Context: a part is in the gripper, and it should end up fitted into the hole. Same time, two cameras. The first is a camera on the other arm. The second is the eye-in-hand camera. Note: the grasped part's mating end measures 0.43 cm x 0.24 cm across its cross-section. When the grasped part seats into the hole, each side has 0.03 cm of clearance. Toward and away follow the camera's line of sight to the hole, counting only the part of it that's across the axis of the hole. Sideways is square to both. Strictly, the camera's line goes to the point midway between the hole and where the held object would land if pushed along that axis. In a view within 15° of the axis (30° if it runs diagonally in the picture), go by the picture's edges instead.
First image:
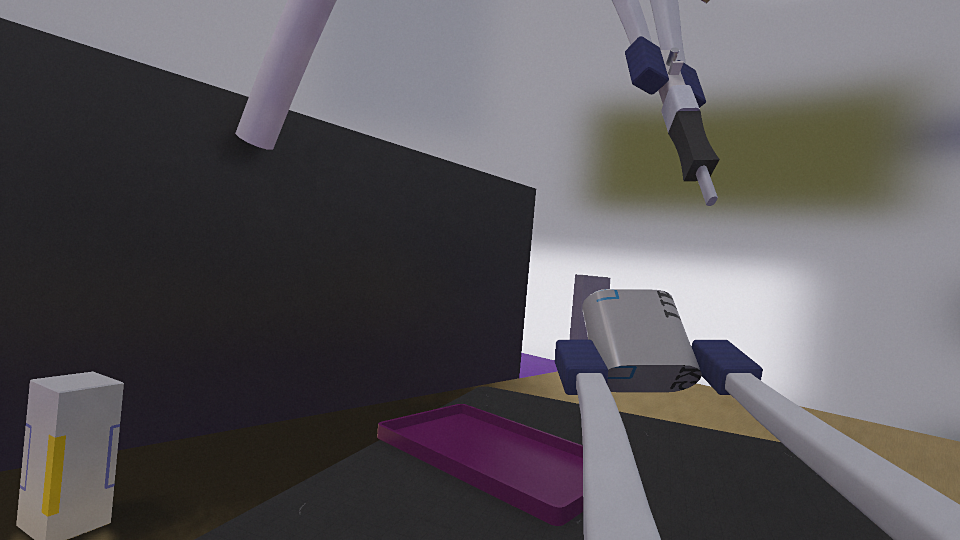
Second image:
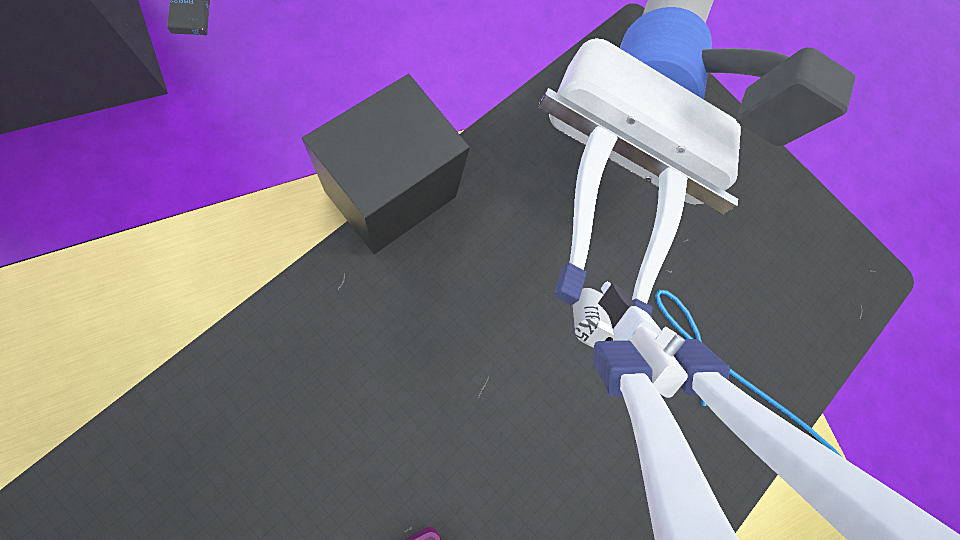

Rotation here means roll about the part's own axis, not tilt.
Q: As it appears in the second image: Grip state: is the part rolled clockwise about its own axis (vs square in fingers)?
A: yes
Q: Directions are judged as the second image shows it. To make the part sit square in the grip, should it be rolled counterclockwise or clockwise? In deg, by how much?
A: counterclockwise, 31.4°
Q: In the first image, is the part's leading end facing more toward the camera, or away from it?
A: toward
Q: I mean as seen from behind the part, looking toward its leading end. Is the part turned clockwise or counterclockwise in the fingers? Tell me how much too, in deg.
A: clockwise, 31.4°
